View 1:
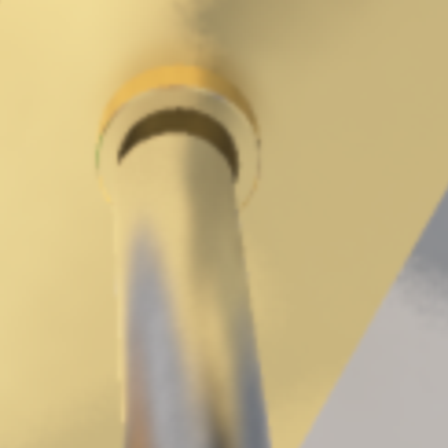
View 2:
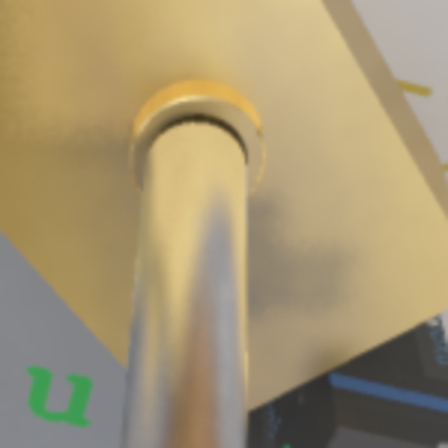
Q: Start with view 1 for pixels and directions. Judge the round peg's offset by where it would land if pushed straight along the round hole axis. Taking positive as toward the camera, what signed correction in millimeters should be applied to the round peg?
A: +1 mm

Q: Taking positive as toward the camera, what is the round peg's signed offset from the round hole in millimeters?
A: -1 mm

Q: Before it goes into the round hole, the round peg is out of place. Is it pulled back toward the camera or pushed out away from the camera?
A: Pushed out

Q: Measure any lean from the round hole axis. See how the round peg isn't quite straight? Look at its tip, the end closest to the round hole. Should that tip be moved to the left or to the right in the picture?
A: Right

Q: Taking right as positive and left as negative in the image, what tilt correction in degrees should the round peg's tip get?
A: 3.4°
